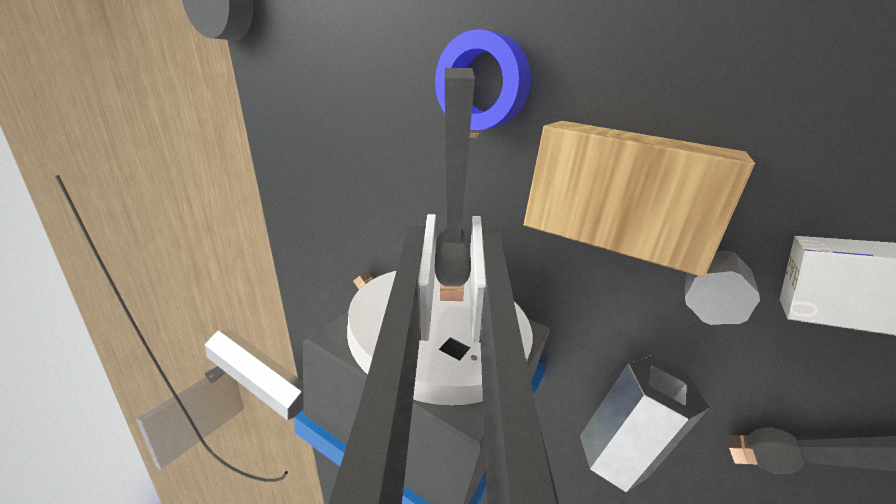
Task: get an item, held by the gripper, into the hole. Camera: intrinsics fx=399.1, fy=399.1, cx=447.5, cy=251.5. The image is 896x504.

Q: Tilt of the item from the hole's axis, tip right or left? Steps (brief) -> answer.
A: Tip at (451, 293)
50 mm back along its center line: (457, 123)
If it were straight, that would be at (486, 120)
The difference has a component of 26.7 px left
At about 4.31 px/mm, that's 26.7 / 4.31 = 6.2 mm
Its rear end leans asin(6.2 / 50) = 7° that way, so its tip points right
=> right

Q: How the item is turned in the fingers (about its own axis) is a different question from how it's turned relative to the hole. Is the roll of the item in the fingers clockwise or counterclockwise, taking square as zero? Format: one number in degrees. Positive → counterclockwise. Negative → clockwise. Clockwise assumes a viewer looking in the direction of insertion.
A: +2

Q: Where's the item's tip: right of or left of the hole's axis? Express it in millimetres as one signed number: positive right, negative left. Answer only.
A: -4.3

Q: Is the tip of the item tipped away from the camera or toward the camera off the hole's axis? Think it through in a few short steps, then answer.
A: If it were straight, the item would be seen about 57° from end-on
It's seen about 50° from end-on
Its rear end leans 57 - 50 = 7° toward the camera, so its tip points away from the camera
=> away

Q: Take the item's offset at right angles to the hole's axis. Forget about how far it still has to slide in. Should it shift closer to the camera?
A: Yes

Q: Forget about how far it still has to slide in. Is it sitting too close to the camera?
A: No

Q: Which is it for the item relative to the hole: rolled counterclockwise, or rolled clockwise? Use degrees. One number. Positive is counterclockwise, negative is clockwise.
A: +30

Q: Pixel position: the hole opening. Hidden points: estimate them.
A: (454, 348)

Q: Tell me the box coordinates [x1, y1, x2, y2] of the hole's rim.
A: [439, 337, 470, 360]

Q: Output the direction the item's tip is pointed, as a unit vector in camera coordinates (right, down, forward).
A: [-0.02, 0.83, 0.56]

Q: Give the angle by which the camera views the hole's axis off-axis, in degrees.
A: 49°

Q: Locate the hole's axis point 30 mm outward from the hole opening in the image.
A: (473, 263)

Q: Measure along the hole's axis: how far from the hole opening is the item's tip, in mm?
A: 16.2 mm

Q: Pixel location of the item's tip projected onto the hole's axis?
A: (464, 305)

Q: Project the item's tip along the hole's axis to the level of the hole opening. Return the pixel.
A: (443, 336)

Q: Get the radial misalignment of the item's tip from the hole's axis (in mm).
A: 6.1 mm
